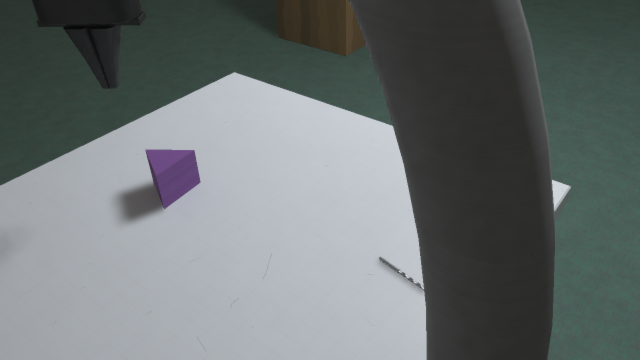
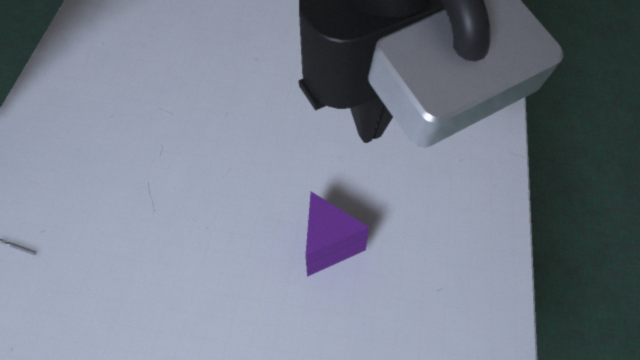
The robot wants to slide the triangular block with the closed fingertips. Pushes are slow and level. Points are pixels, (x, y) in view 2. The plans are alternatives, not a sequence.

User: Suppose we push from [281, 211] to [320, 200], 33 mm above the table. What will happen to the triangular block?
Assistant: It slides, and turns clockwise by about 30° (seen from above).

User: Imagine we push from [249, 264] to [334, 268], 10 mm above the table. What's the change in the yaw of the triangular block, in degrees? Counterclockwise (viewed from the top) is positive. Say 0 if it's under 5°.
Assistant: 63

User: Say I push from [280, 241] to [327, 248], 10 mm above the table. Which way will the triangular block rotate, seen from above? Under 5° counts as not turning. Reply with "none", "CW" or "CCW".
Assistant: CCW

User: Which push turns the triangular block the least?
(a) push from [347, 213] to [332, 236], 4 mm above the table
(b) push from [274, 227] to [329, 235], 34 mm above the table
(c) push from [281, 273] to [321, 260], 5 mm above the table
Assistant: (a)

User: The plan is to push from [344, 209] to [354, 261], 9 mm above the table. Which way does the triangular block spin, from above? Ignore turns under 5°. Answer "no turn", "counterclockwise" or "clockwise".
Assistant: clockwise

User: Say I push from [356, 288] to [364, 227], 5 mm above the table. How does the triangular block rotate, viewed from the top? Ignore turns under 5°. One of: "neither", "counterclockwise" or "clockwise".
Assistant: counterclockwise
